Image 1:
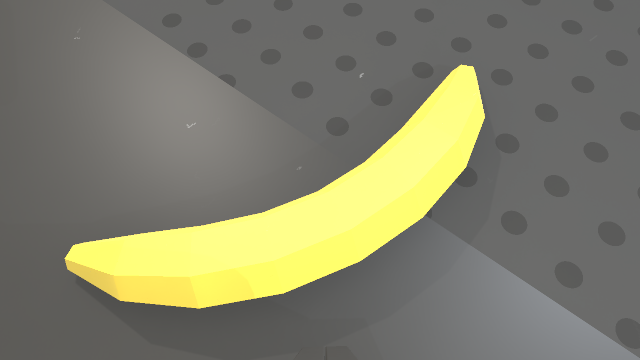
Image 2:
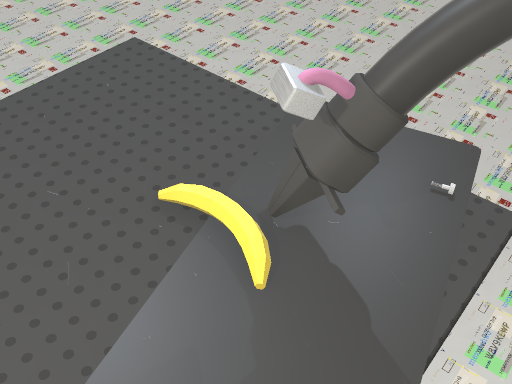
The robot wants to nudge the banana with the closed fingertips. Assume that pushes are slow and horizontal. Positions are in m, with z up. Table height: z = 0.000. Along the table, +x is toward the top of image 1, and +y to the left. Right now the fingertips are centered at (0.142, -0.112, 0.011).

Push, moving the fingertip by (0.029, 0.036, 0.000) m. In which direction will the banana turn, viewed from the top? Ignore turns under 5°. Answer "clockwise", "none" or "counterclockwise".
clockwise
